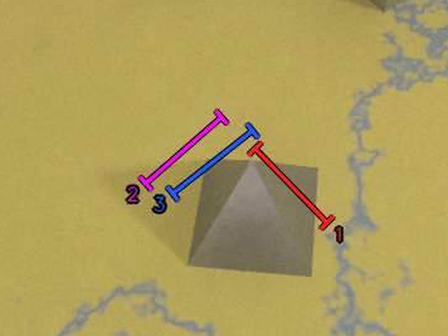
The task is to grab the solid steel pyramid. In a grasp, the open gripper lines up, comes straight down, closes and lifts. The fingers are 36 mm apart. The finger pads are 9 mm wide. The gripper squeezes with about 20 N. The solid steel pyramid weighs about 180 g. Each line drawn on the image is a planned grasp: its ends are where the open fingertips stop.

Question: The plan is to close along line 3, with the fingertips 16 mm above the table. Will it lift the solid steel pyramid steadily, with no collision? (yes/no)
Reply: no
